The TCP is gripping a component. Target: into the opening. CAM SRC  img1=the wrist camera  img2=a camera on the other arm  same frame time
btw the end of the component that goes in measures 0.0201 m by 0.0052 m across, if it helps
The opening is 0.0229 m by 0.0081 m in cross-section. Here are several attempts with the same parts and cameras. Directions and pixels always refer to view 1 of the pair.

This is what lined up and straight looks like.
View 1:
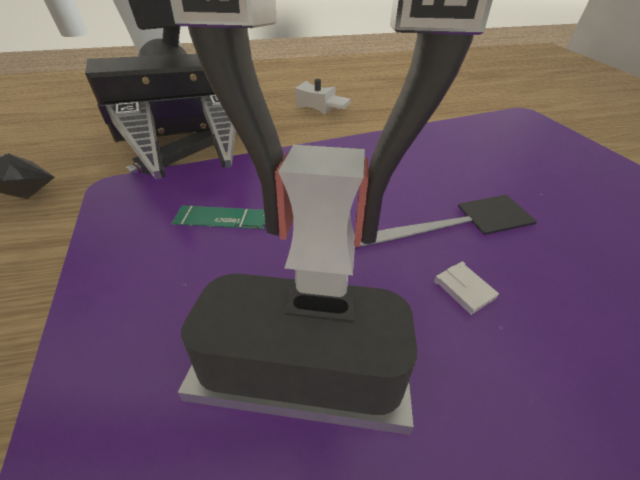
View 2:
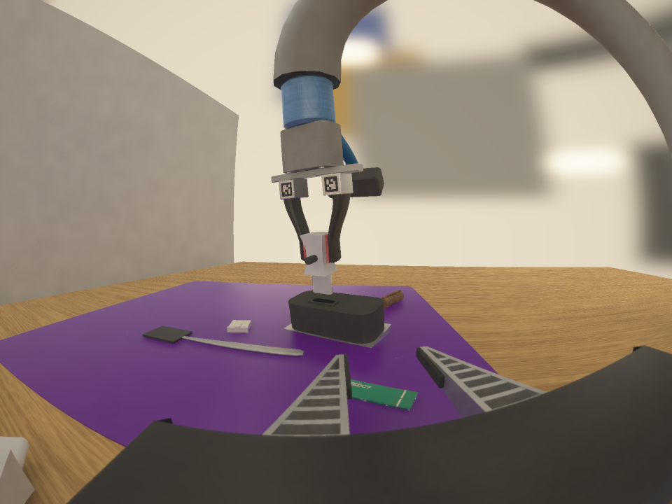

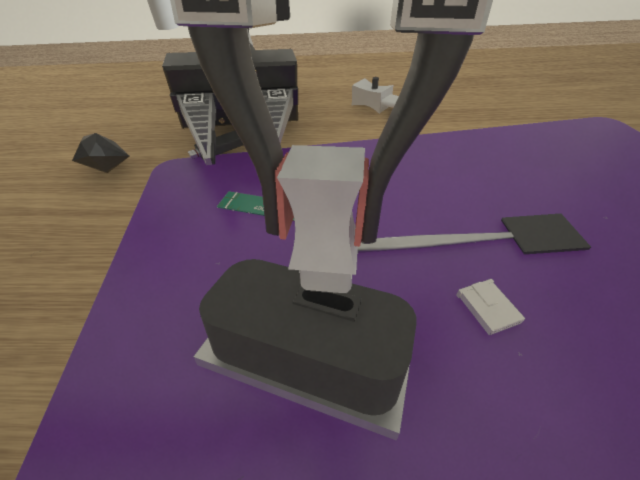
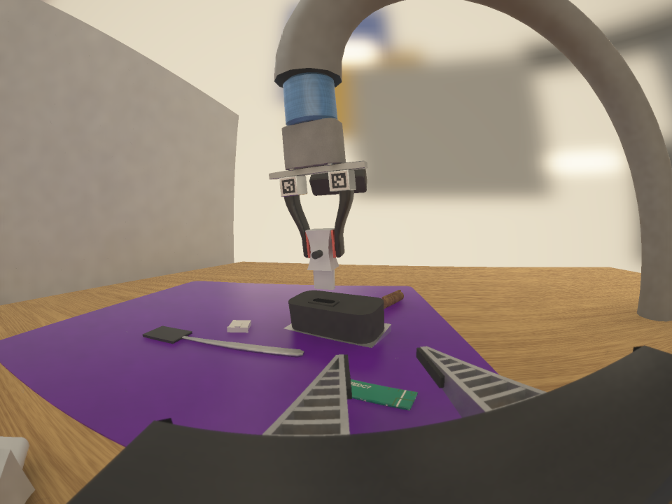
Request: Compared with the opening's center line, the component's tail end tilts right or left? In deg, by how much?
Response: 2° left

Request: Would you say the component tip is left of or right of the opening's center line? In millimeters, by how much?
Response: 0.9 mm left

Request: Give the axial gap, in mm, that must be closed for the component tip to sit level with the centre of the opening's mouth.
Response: 10.9 mm
